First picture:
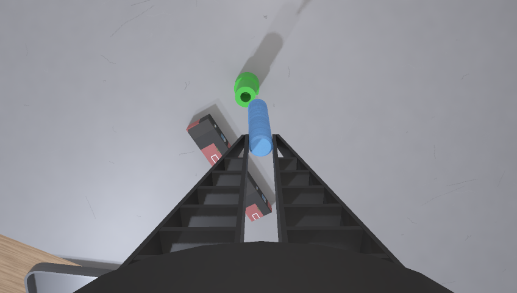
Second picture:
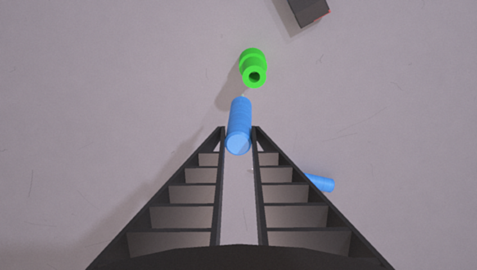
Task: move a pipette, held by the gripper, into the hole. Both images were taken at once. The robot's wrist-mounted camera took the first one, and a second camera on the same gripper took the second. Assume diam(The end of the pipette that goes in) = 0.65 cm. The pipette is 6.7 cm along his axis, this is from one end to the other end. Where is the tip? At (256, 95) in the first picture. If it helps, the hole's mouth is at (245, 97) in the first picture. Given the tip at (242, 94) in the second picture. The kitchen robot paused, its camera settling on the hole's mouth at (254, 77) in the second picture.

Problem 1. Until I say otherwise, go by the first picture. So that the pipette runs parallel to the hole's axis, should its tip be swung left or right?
right

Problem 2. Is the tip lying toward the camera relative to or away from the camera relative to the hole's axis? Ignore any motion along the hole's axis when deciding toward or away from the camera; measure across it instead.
toward

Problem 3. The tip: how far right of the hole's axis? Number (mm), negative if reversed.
7.0

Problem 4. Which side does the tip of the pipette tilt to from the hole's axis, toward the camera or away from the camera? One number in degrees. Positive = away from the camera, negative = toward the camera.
-3

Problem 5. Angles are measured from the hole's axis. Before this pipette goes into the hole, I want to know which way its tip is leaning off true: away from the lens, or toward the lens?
Toward the lens
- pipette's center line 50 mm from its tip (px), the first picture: (259, 130)
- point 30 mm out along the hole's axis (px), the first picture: (243, 112)
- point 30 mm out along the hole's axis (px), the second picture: (256, 95)
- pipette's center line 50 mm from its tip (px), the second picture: (239, 128)
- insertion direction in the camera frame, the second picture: [-0.01, -0.46, 0.89]
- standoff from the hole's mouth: 15.2 mm
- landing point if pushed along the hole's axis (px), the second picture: (241, 85)
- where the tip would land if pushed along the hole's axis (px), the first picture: (256, 89)

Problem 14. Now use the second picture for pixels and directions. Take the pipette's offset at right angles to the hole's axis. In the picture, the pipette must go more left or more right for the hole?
More right
